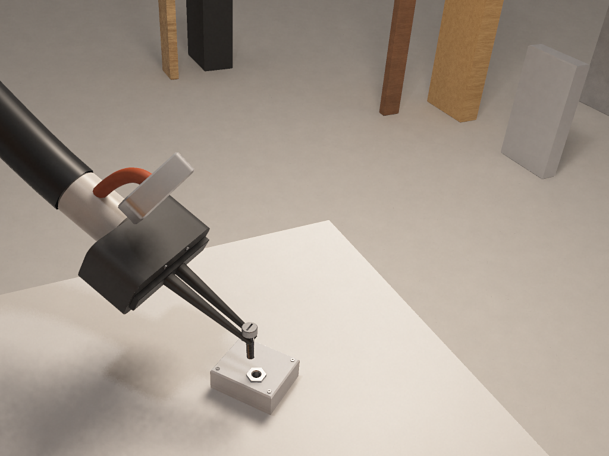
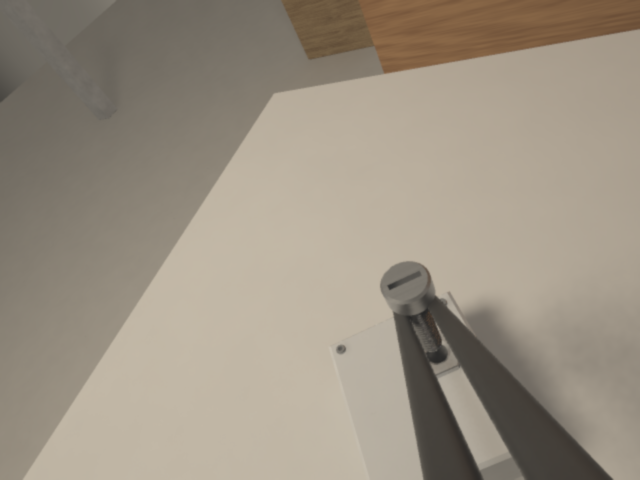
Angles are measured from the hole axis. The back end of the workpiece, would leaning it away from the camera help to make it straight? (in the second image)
Yes
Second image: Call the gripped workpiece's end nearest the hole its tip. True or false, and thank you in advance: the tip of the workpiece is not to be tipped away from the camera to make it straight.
True
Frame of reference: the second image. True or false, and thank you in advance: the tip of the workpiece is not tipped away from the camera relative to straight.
False
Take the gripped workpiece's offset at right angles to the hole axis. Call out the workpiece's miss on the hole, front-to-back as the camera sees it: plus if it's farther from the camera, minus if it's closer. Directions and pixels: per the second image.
-6.9 mm
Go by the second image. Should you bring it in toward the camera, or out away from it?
Out away from it
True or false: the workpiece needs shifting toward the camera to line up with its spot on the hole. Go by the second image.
False
